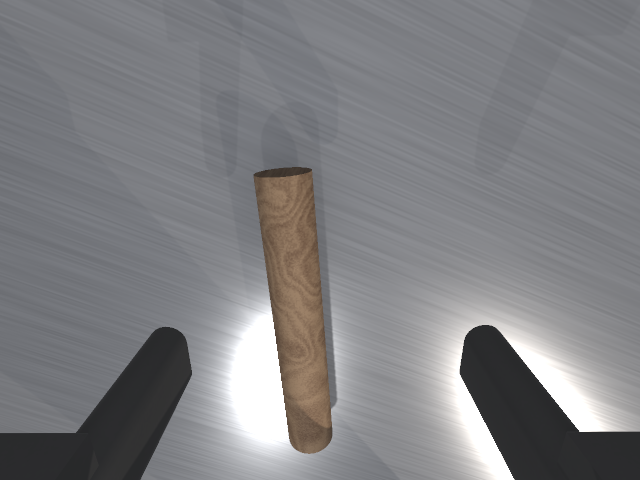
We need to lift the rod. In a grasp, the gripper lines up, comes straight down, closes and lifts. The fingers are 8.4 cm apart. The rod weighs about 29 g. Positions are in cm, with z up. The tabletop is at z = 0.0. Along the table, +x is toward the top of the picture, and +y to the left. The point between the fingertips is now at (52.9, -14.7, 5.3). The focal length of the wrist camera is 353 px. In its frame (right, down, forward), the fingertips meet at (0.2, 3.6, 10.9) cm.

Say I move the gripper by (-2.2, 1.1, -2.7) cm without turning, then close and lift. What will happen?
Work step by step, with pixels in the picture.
Open fingertips: (194, 357) and (401, 356)
Their height above the table: 2.6 cm
Way in: clear.
Between the pads: nothing. They close 0.4 cm short of it.
Answer: The fingers miss it, and close on air.
